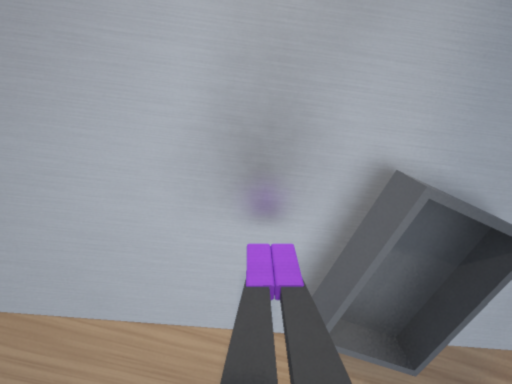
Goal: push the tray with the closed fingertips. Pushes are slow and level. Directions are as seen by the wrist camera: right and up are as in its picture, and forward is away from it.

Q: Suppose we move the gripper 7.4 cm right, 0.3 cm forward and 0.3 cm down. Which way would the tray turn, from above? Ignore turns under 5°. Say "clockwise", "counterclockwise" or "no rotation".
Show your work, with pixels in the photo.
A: The push goes from [270, 250] to [422, 254].
In the photo, it goes mostly right.
The center of mass is at [403, 276]. Projected to the push's height, it's at [413, 289].
The push's line passes above the center of mass.
Pushing right, above the center of mass, turns it clockwise.
Answer: clockwise
